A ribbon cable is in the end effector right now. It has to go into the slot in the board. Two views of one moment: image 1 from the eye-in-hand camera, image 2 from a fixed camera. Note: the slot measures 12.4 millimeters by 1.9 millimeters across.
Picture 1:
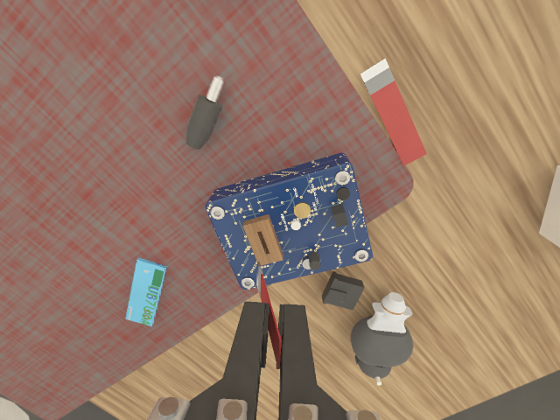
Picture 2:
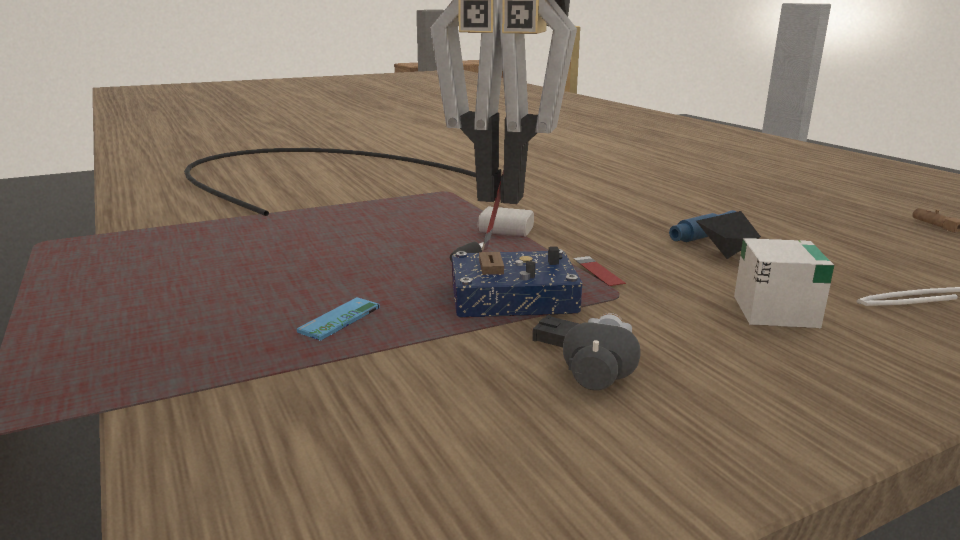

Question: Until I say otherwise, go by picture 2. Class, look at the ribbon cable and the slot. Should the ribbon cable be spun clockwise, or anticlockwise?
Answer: anticlockwise

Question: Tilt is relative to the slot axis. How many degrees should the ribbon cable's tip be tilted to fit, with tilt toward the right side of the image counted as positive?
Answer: 14°

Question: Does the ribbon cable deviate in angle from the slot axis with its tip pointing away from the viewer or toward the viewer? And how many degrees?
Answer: toward, 1°

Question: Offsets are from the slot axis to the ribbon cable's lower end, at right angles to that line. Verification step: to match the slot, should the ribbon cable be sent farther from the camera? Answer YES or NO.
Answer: YES

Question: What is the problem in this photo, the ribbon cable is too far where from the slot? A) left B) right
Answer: A

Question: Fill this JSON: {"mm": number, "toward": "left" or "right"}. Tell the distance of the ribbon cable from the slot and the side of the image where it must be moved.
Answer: {"mm": 3.6, "toward": "right"}
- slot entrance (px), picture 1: (263, 243)
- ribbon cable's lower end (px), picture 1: (258, 272)
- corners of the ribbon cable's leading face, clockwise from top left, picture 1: (257, 261), (259, 261), (258, 283), (256, 284)
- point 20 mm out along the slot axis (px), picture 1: (259, 268)
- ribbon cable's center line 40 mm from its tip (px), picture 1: (274, 336)
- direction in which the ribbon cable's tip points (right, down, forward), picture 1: [-0.20, -0.35, 0.91]
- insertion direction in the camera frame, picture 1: [0.03, -0.42, 0.91]
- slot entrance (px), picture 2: (491, 258)
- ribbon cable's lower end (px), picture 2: (485, 247)
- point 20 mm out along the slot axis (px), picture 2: (491, 225)
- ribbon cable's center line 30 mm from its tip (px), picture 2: (498, 196)
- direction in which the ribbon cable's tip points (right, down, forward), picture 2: [-0.24, 0.91, 0.35]
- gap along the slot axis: 10.0 mm
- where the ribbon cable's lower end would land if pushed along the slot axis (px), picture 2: (484, 264)
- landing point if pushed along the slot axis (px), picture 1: (260, 260)
